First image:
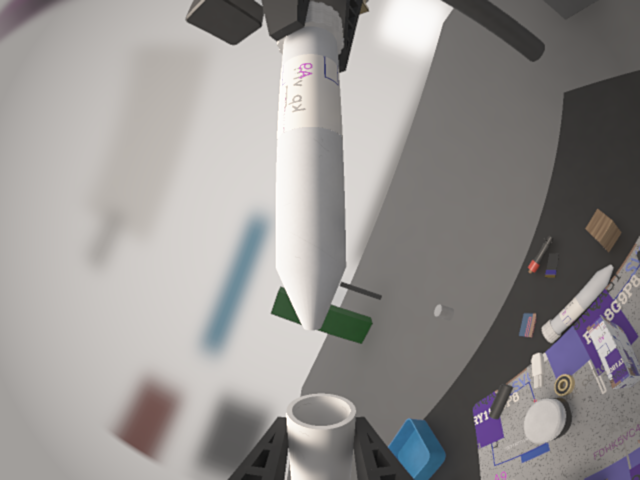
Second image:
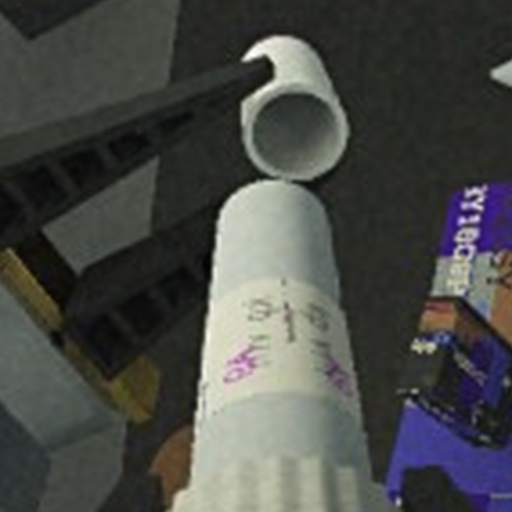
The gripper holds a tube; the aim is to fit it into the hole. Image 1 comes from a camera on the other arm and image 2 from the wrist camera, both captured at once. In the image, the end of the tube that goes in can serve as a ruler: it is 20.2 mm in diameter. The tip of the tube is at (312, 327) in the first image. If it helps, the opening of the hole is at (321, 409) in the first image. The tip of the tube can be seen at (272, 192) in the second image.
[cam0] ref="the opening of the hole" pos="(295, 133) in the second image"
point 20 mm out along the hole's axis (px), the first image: (321, 361)
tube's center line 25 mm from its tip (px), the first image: (310, 243)
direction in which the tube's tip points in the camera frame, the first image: [0.01, 1.00, -0.04]
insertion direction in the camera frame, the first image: [0.00, 1.00, -0.08]
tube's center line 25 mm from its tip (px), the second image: (274, 246)
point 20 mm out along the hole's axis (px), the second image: (302, 161)
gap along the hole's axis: 33.9 mm
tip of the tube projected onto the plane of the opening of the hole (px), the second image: (264, 140)
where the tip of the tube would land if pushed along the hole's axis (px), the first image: (313, 420)
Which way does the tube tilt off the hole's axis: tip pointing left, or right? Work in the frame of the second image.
right
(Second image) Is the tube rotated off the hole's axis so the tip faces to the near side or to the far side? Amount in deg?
0°
